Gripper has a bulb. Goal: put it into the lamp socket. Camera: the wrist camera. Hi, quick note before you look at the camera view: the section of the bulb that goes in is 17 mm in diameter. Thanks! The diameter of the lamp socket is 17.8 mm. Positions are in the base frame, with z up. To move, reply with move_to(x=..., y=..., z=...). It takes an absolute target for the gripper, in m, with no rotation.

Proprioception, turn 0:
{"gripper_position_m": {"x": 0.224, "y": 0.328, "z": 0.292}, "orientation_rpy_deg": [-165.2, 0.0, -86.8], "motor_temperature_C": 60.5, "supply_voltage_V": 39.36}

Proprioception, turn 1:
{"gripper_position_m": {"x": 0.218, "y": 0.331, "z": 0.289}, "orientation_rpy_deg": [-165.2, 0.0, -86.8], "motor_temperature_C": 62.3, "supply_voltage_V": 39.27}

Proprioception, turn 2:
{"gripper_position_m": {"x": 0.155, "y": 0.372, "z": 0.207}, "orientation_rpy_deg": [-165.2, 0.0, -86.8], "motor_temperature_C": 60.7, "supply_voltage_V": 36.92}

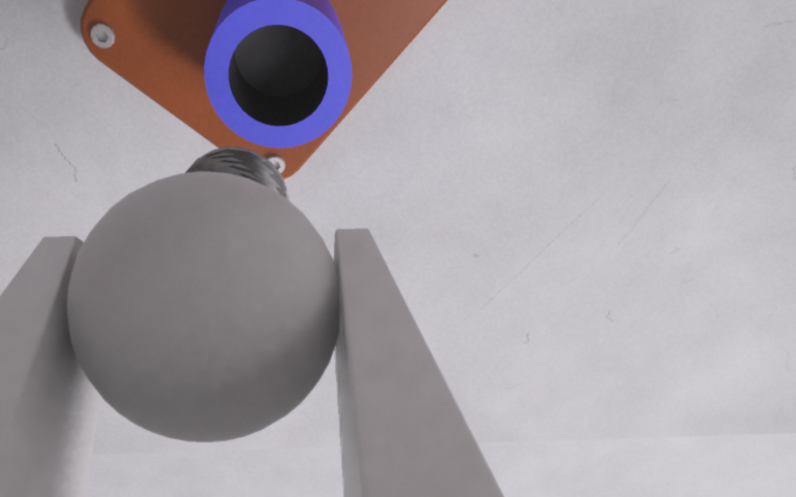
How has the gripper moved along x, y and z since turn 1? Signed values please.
{"x": -0.063, "y": 0.041, "z": -0.082}

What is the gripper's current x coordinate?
0.155
